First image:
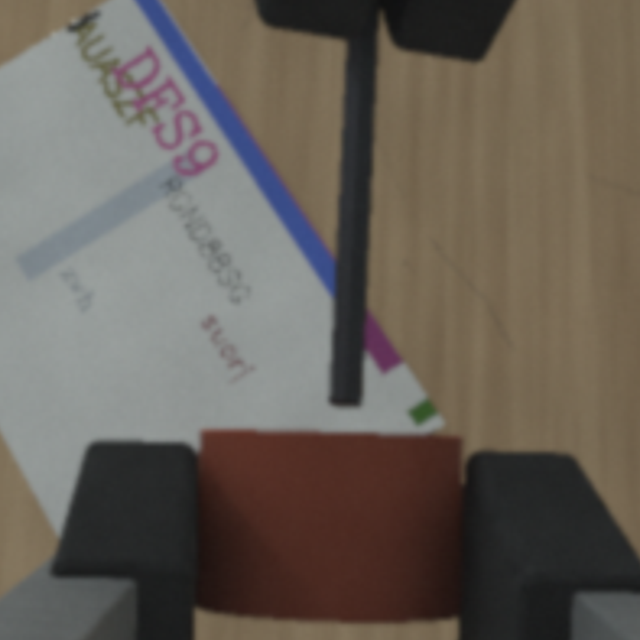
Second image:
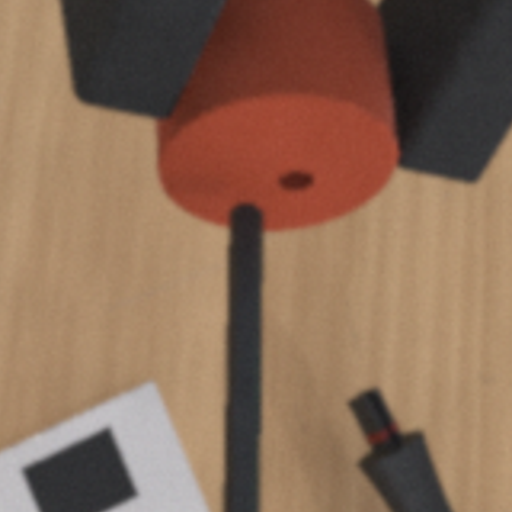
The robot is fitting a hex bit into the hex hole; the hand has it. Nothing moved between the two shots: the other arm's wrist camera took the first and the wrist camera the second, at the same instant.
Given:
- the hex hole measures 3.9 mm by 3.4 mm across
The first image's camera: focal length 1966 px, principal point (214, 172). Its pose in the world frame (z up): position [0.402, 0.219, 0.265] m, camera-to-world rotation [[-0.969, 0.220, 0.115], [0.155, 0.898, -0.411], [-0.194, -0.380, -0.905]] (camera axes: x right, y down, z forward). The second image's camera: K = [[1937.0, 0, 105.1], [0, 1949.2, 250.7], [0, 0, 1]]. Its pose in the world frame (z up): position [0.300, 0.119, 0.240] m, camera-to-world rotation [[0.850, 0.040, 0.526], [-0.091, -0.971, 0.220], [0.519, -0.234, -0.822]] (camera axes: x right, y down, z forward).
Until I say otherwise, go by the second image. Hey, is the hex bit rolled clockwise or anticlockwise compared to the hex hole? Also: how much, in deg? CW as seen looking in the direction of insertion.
Can't tell exactly from this view: somewhere between 18 degrees anticlockwise and 56 degrees anticlockwise. I'd look again from closer, or from another side.
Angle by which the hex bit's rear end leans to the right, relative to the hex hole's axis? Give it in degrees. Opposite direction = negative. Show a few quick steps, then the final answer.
Tip at (246, 209)
30 mm back along its center line: (242, 490)
If it were straight, that would be at (265, 480)
The difference has a component of 24.5 px to the left
At about 10.69 px/mm, that's 24.5 / 10.69 = 2.3 mm
Its rear end leans asin(2.3 / 30) = 4° that way, so its tip points to the right
=> -4
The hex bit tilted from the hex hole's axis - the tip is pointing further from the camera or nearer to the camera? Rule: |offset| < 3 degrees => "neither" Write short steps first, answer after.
If it were straight, the hex bit would be seen about 57° from end-on
It's seen about 61° from end-on
Its rear end leans 61 - 57 = 4° further from the camera, so its tip points nearer to the camera
=> Nearer
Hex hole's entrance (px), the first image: (299, 431)
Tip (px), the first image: (345, 405)
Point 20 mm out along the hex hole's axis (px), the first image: (304, 216)
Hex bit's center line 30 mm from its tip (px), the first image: (359, 99)
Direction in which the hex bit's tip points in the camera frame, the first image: [-0.06, 0.97, -0.23]
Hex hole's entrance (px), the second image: (295, 181)
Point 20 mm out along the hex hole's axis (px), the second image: (310, 355)
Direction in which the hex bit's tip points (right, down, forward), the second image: [0.05, -0.89, 0.46]
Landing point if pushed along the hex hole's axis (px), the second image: (244, 189)
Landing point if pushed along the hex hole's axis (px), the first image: (345, 432)
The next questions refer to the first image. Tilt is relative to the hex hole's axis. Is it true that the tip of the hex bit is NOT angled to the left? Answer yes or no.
no
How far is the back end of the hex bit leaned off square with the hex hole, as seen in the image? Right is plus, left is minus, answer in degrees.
2°
